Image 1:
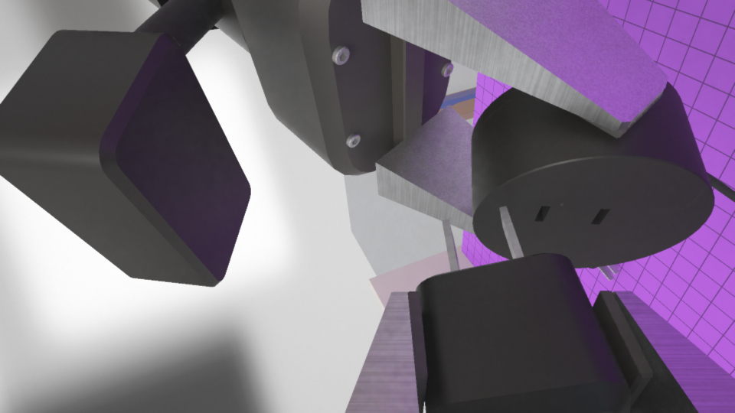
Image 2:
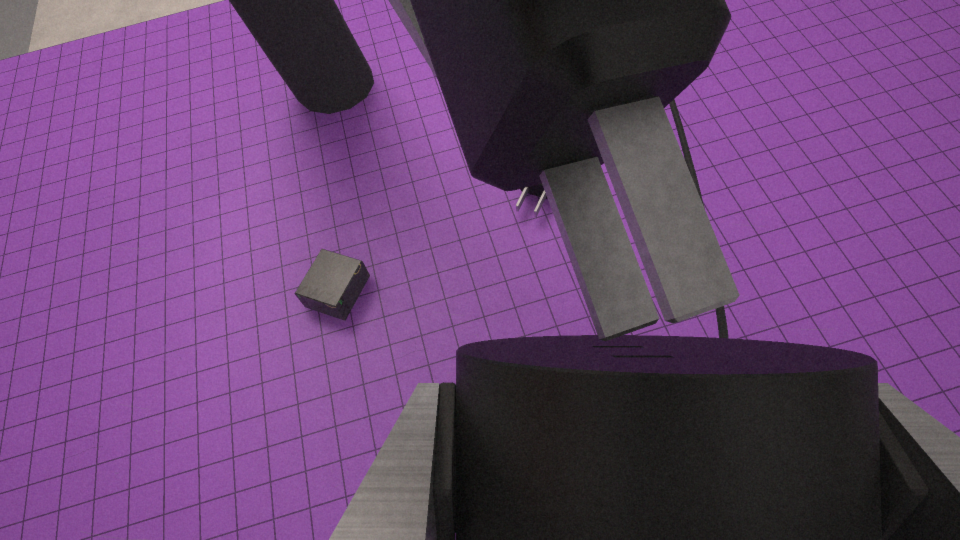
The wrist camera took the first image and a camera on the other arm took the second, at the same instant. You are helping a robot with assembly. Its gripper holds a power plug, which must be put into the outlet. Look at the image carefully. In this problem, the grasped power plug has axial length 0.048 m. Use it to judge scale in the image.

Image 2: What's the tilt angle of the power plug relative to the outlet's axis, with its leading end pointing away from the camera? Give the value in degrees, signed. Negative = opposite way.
-1
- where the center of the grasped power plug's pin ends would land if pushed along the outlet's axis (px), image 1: (475, 205)
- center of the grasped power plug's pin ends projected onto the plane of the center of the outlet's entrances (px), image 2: (663, 375)
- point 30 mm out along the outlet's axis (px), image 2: (627, 115)
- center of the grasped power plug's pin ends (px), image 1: (475, 222)
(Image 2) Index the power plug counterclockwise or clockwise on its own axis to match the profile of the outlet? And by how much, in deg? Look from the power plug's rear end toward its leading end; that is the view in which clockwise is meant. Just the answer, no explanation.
clockwise, 15°
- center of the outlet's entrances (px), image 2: (629, 351)
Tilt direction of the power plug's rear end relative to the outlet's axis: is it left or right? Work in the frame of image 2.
left
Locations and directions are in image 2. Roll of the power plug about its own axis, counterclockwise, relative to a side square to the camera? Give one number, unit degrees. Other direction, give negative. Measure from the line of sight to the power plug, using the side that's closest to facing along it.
31
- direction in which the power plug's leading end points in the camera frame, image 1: [0.01, -0.63, 0.77]
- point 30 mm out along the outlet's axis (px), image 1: (590, 347)
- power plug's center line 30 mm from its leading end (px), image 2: (551, 30)
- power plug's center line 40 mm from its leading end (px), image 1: (518, 389)
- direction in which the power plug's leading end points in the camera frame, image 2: [0.32, 0.94, -0.14]
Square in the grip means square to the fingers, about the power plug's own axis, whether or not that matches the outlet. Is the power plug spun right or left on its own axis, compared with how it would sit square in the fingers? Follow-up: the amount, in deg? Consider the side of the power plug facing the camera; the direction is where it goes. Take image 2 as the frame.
right, 17°
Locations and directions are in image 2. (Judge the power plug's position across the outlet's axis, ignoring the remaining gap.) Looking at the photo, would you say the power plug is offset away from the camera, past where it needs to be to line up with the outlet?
No
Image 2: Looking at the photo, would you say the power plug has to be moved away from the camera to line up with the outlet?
Yes
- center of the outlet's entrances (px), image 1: (571, 215)
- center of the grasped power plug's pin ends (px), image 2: (663, 323)
